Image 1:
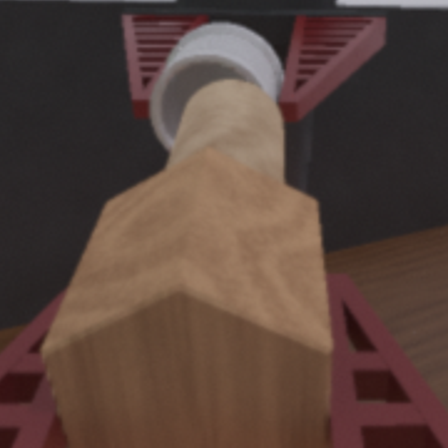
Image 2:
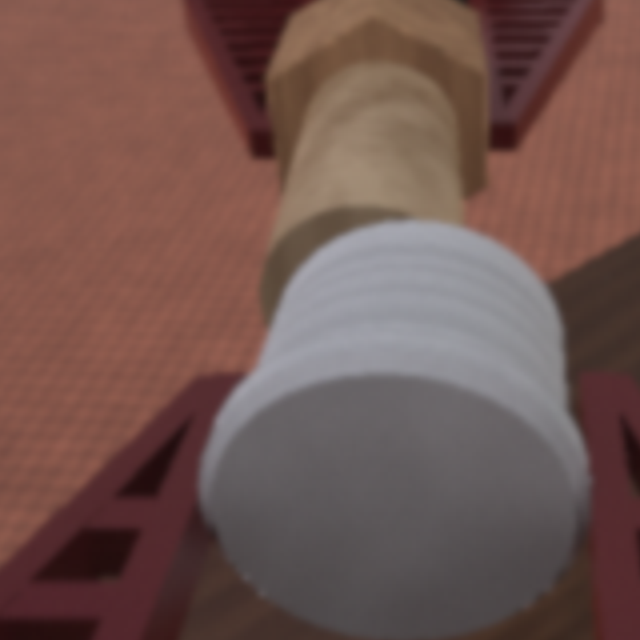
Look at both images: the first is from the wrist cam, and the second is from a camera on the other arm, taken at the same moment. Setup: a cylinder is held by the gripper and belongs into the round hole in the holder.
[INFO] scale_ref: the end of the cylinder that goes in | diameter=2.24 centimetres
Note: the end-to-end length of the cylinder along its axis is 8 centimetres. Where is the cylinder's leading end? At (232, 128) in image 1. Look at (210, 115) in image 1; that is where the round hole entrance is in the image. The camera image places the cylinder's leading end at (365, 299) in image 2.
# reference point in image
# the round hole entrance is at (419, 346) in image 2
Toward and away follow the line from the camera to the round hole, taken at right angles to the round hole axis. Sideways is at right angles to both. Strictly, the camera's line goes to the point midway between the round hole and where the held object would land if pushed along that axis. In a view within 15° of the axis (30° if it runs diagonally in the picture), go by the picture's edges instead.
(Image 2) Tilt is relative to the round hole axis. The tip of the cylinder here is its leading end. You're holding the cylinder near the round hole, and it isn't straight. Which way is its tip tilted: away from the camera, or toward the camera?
toward
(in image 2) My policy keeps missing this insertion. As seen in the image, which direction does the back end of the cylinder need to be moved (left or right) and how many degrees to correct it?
Right, 4 degrees
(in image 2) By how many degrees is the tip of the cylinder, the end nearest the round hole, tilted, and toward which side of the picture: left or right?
4° to the right
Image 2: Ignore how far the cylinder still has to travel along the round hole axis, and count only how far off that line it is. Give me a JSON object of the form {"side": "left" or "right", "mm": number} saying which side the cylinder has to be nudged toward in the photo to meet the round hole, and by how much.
{"side": "right", "mm": 6}
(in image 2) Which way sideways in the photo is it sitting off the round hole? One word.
left
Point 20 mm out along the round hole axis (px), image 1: (193, 149)
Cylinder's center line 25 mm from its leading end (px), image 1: (225, 182)
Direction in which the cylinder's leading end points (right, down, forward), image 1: [0.00, -0.53, 0.85]
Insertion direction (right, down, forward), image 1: [0.08, -0.51, 0.86]
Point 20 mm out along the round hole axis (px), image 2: (434, 247)
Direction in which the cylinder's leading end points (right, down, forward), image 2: [0.08, 0.49, -0.87]
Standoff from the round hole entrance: 8 mm
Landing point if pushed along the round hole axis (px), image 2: (354, 345)
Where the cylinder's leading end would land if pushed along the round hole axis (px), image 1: (237, 114)
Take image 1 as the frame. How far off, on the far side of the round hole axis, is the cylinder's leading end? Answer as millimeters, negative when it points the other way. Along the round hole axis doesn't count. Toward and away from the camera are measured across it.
-3
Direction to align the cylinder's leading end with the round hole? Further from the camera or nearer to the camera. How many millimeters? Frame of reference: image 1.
3 mm further
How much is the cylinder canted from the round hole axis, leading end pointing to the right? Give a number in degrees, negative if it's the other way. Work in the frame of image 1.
-5
